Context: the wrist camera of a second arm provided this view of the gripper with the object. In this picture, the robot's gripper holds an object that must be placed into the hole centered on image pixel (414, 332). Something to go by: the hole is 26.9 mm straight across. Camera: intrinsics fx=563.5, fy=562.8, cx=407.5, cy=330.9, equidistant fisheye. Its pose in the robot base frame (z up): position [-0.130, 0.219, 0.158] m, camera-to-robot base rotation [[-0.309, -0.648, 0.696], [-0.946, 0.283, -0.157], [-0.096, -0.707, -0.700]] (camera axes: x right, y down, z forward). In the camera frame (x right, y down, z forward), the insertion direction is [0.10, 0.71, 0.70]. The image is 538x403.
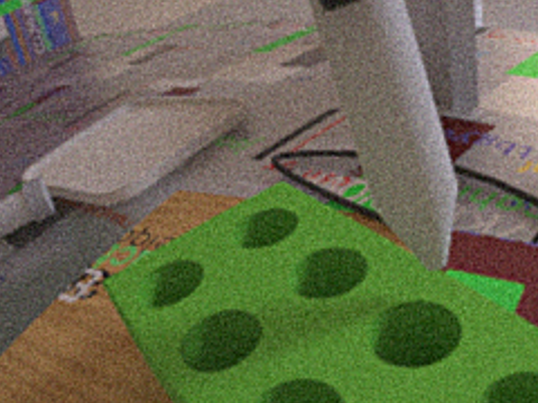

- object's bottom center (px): [436, 266]
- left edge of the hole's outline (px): [367, 336]
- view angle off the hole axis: 45°
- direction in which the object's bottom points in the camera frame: [0.28, 0.86, 0.43]
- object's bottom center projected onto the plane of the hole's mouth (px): [438, 286]
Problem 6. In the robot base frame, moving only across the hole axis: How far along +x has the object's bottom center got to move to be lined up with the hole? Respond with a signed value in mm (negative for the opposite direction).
-16.0
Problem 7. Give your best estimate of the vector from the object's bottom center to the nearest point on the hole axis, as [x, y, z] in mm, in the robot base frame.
[-16.0, 12.9, 0.0]
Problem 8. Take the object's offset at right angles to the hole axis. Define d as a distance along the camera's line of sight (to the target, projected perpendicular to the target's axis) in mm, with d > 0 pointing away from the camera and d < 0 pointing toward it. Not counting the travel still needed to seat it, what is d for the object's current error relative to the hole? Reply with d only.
18.8
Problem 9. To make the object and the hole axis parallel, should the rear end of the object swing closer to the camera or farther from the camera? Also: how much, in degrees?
closer, 18°
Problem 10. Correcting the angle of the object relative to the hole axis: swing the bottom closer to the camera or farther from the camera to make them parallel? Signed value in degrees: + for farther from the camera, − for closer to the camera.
18
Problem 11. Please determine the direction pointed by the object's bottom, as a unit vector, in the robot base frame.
[-0.35, -0.09, -0.93]
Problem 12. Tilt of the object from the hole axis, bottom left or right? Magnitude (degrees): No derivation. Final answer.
right, 10°
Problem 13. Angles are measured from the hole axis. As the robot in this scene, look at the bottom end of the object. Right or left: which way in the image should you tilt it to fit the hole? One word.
left
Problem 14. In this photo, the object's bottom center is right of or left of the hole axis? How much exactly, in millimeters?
right, 8.1 mm
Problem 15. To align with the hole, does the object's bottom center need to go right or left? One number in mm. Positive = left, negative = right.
8.1
